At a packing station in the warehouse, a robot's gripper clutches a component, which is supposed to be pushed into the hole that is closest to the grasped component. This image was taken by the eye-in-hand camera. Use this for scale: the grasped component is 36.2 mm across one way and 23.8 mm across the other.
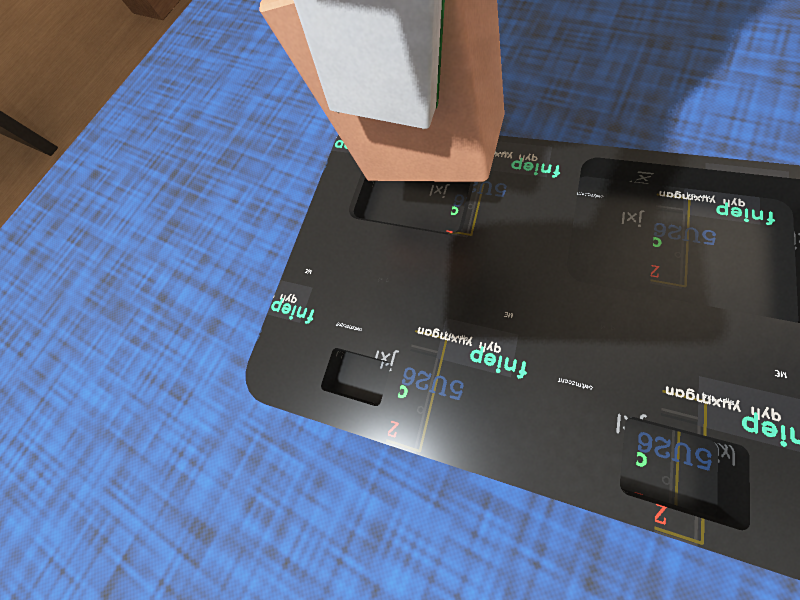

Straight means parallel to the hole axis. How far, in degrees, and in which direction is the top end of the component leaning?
10° to the left
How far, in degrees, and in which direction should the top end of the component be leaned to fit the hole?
10° to the right
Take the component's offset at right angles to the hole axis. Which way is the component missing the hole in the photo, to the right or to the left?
It's missing it to the right.
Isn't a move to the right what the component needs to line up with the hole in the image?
No
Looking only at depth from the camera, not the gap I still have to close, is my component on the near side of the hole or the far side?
It's on the near side.
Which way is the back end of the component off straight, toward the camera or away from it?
Away from the camera, by 6°.
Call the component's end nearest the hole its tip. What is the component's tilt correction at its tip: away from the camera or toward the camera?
The tip needs 6° away from the camera.
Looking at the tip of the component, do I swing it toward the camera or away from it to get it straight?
Away
